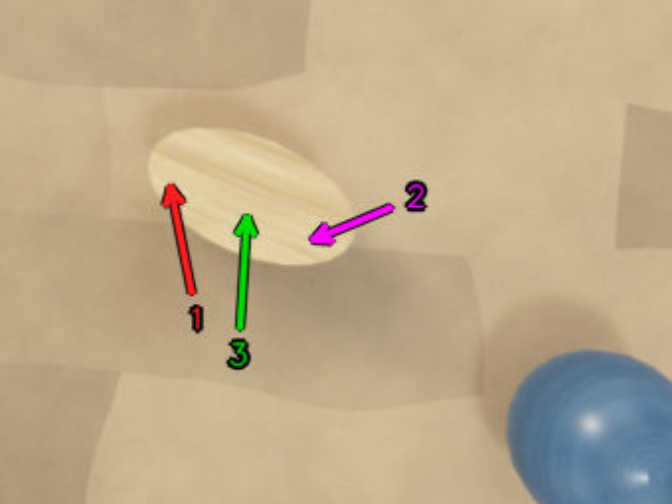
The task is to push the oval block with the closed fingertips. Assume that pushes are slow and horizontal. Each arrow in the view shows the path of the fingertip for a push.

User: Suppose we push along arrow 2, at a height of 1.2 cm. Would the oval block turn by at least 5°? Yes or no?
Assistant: Yes
